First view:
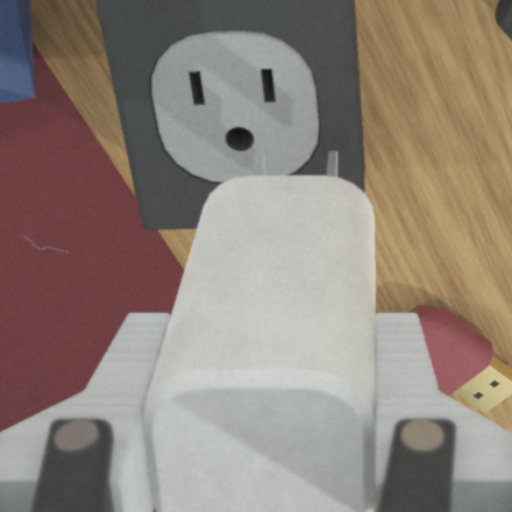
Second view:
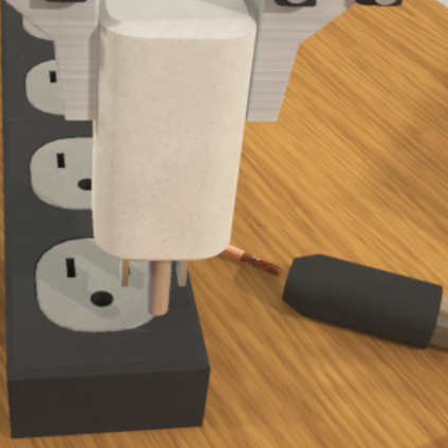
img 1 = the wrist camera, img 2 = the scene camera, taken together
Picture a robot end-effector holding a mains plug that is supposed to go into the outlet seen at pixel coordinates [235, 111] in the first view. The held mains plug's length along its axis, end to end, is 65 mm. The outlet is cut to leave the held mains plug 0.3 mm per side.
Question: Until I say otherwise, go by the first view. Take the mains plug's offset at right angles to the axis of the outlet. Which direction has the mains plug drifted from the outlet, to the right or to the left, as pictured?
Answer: It has drifted to the right.

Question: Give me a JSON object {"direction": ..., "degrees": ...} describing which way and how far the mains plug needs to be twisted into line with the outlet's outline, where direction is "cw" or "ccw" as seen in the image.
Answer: {"direction": "ccw", "degrees": 3}

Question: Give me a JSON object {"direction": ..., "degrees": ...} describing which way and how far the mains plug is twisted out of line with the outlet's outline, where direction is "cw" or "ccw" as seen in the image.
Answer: {"direction": "cw", "degrees": 3}

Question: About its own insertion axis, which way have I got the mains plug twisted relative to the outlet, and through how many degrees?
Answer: Clockwise, through 3 degrees.

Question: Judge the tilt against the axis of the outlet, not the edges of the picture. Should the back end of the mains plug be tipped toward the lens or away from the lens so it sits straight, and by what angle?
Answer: Away from the lens, 6°

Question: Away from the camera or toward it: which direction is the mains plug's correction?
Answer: Toward the camera.
